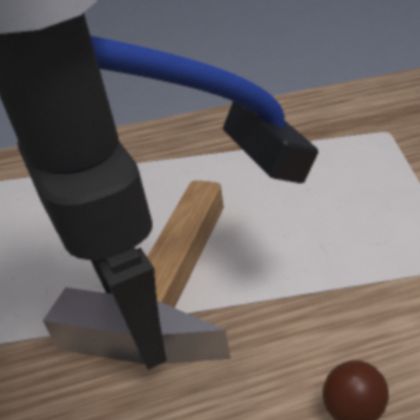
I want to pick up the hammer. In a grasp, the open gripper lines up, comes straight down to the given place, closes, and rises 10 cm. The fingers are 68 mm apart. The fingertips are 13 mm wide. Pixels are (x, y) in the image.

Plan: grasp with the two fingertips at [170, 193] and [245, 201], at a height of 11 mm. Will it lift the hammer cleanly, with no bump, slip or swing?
No.
